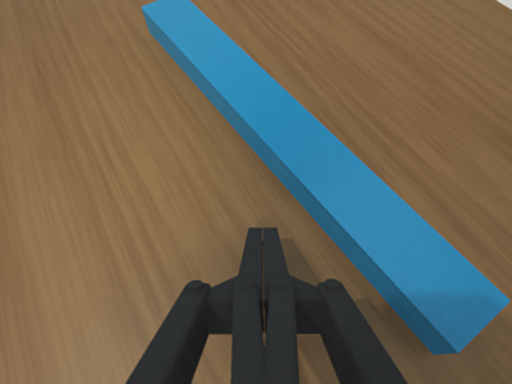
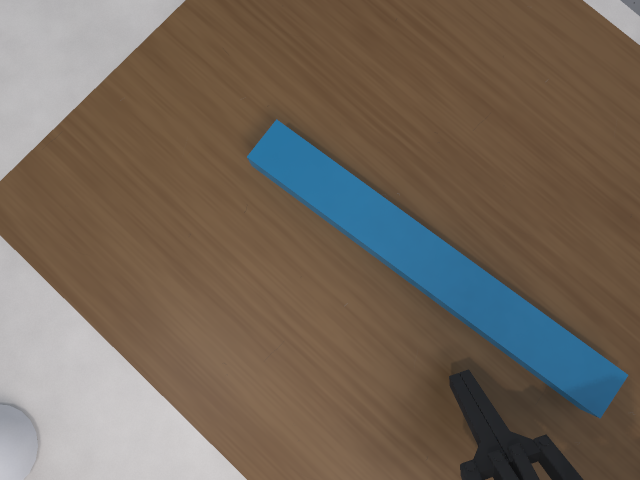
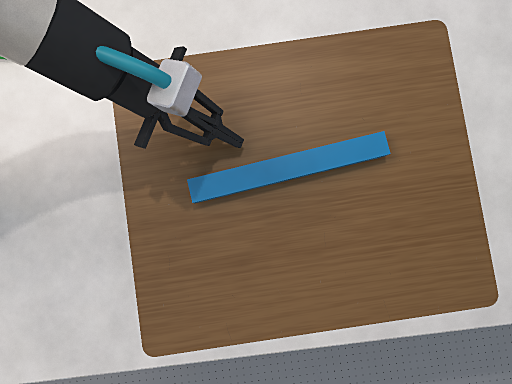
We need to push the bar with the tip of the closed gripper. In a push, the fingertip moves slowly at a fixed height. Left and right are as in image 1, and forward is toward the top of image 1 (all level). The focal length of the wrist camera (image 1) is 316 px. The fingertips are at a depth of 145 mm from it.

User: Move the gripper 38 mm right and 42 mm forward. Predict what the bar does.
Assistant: It slides, and turns counterclockwise by about 10° (seen from above).
